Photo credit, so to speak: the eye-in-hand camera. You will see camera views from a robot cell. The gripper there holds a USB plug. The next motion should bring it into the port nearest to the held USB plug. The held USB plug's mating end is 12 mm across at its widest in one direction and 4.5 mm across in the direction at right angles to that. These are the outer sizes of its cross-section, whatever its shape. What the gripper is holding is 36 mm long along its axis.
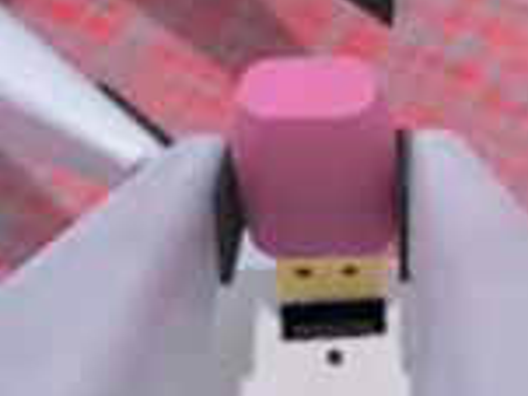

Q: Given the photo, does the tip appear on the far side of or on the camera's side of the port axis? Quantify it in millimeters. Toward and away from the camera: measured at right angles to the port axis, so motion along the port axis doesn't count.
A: far side, 3.1 mm

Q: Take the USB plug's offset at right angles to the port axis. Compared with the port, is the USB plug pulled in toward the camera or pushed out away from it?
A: Pushed out

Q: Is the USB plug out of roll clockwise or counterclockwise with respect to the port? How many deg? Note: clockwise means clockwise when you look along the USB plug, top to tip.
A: clockwise, 3 degrees

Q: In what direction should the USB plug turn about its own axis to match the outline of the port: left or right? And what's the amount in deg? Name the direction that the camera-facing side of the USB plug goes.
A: right, 3 degrees

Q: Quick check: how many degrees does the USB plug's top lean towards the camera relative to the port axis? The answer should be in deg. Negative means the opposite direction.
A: 0

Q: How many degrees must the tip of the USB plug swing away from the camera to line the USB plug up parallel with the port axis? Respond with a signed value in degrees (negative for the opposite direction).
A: 0

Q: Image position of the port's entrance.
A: [332, 319]

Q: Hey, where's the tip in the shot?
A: [329, 281]

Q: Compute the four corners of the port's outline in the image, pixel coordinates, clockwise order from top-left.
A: [280, 304], [383, 297], [386, 334], [281, 341]

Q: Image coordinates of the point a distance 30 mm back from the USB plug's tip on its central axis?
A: [312, 125]

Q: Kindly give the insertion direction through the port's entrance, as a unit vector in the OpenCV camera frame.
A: [0.01, 0.58, 0.82]

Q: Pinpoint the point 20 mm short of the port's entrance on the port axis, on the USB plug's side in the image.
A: [322, 226]

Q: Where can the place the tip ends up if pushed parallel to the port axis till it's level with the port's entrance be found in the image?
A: [331, 297]

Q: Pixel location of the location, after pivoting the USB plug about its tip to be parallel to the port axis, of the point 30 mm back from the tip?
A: [312, 125]
